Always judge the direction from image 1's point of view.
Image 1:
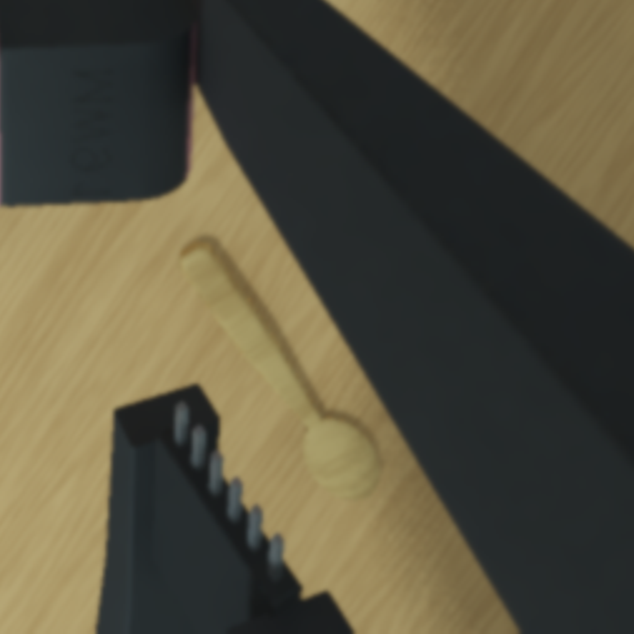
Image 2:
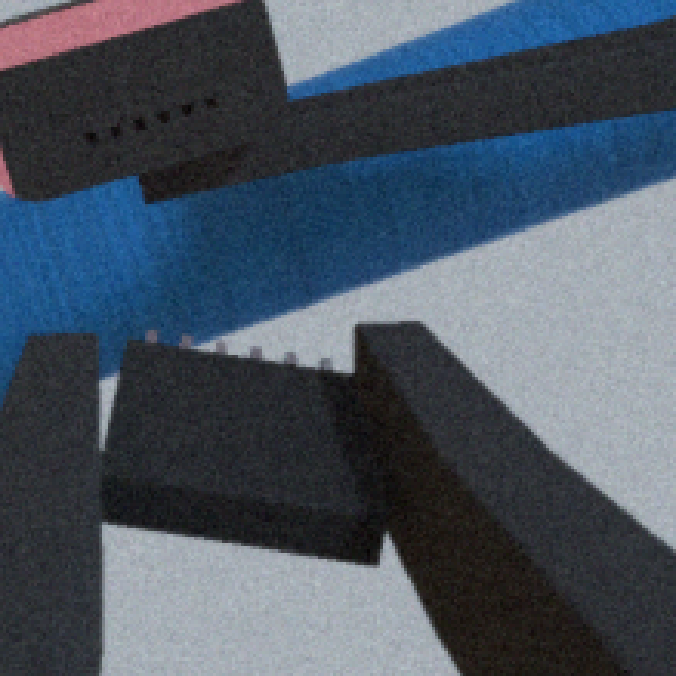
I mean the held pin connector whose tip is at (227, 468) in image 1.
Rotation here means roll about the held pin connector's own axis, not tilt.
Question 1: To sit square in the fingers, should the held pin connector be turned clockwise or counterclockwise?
clockwise
